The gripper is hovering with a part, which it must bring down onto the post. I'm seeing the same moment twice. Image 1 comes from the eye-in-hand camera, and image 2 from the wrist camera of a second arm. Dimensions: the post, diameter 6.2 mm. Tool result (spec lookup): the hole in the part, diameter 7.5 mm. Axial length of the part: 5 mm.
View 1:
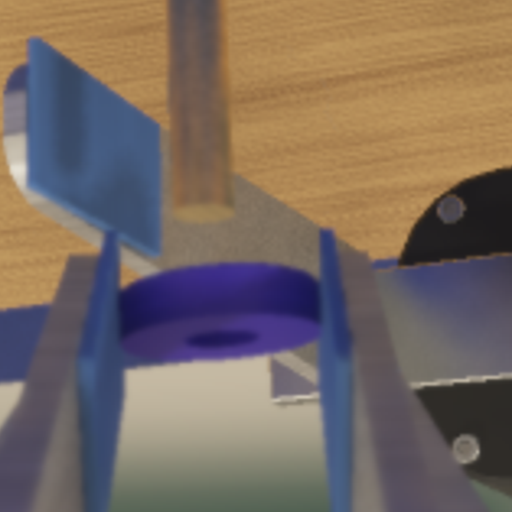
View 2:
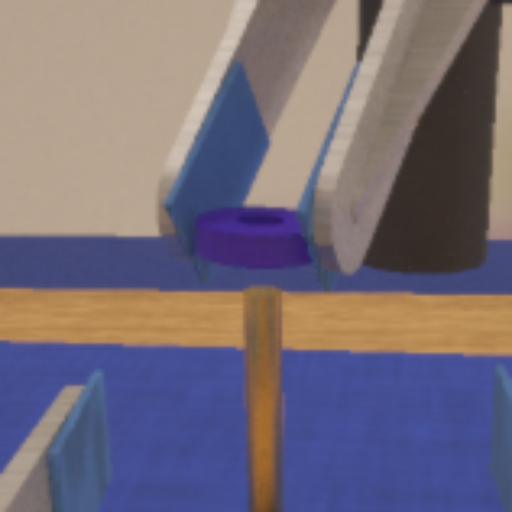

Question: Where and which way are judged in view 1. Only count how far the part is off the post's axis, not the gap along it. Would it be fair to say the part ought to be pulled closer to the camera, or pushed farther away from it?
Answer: pulled
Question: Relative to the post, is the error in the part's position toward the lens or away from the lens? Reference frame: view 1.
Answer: Away from the lens
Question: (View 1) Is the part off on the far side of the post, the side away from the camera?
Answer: Yes
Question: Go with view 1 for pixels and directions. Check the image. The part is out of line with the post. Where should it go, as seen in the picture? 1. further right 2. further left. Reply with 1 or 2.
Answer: 2
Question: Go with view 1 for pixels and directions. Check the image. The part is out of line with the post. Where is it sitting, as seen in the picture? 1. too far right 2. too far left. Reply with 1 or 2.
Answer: 1
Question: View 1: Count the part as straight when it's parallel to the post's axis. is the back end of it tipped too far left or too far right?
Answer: right
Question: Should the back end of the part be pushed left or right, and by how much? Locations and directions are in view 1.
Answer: Left, 2°
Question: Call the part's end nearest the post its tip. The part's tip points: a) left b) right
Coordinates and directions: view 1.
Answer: a
